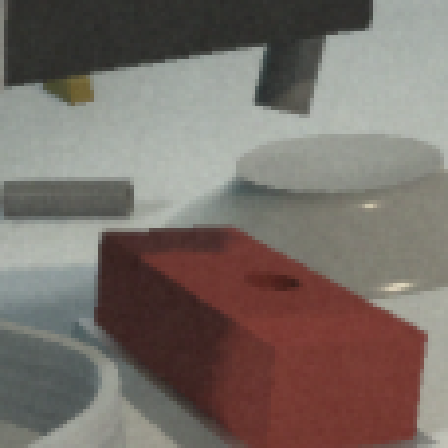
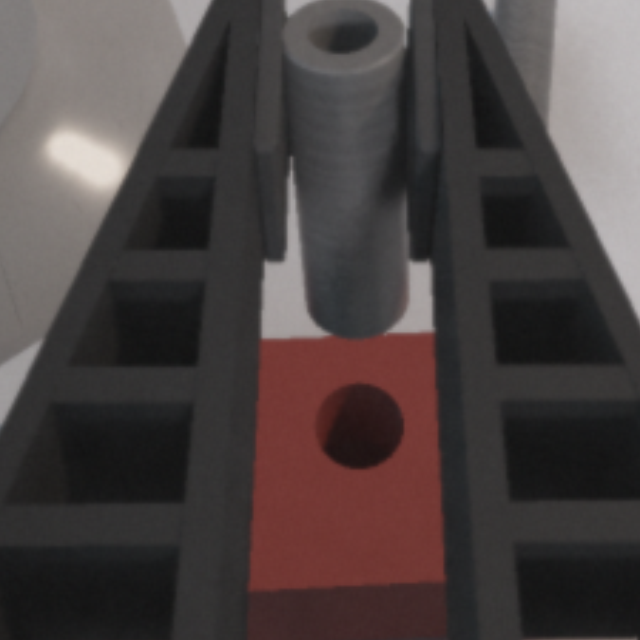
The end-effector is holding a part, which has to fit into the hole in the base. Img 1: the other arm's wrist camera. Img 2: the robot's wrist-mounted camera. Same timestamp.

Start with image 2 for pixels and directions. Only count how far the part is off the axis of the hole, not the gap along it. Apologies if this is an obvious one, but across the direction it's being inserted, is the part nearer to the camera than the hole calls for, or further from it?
nearer

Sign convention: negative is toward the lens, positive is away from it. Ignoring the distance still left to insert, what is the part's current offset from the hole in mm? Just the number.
-1.3

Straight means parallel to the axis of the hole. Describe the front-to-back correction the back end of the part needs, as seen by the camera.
Leaning toward the camera

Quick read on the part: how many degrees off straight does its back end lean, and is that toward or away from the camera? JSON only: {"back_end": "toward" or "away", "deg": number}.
{"back_end": "away", "deg": 9}

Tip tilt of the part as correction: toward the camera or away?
As correction, the tip should be tilted 9° away from the camera.

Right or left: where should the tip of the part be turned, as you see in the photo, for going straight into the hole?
left

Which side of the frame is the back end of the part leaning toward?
Left
